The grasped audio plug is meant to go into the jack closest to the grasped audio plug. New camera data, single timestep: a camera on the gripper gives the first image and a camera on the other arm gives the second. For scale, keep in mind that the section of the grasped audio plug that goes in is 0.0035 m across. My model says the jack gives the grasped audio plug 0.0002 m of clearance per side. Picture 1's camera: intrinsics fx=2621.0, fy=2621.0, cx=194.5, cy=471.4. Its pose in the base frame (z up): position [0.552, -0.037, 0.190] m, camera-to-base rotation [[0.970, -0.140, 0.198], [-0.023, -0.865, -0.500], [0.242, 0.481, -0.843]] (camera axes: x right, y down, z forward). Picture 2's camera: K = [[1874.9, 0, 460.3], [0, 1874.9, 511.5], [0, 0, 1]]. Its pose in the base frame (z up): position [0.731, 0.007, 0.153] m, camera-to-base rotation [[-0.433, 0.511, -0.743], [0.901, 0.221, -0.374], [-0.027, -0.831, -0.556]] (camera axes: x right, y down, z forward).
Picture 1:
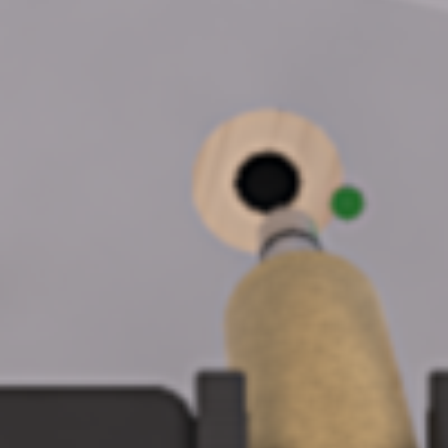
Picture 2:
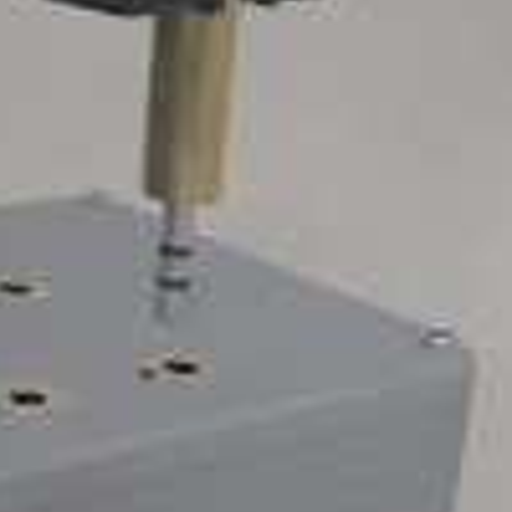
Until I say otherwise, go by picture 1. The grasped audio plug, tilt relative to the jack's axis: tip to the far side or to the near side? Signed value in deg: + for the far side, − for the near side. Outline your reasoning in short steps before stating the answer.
Tip at (287, 234)
20 mm back along its center line: (311, 370)
If it were straight, that would be at (299, 379)
The difference has a component of 7.1 px to the near side
At about 18.55 px/mm, that's 7.1 / 18.55 = 0.4 mm
Its back end leans asin(0.4 / 20) = 1° that way, so its tip points to the far side
Answer: 1

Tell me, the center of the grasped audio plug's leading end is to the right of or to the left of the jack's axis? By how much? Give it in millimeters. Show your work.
Tip at (287, 234), jack at (267, 182)
Gap along the axis ≈ 5.0 mm
Pushed straight in, it lands at (284, 203)
Its miss has a component of 15.1 px right
Scale that way ≈ 17.33 px/mm
Offset = 15.1 / 17.33 = 0.9 mm
Answer: Right, 0.9 mm

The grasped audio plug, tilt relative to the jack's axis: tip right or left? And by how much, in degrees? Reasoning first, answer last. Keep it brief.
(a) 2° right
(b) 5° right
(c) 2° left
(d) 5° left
Tip at (287, 234)
20 mm back along its center line: (311, 370)
If it were straight, that would be at (299, 379)
The difference has a component of 12.4 px right
At about 20.32 px/mm, that's 12.4 / 20.32 = 0.6 mm
Its back end leans asin(0.6 / 20) = 2° that way, so its tip points left
Answer: c

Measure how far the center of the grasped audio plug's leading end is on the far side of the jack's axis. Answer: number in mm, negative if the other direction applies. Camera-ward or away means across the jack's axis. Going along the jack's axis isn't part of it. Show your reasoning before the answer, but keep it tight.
Picture 1: tip at (287, 234), jack at (267, 182)
Picture 2: tip at (169, 321), jack at (181, 367)
Let g be the gap along the axis, d the offset away from picture 1's camera, and s the offset to the right in picture 1
s ≈ 0.9 mm
In picture 1 it looks 3.0 mm out along the axis: 0.34 g + 0.94 d - 0.01 s = 3.0
In picture 2 it looks 4.7 mm out along the axis: 0.94 g + 0.16 d - 0.29 s = 4.7
Solving: g = 5.0 mm, d = 1.4 mm
Answer: 1.4
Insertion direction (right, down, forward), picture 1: [0.00, -0.44, 0.90]
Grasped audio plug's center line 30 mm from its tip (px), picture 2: (194, 36)
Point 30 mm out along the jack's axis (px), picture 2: (205, 86)
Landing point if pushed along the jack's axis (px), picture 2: (165, 366)

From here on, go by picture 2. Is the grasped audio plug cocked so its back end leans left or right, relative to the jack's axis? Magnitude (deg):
0°
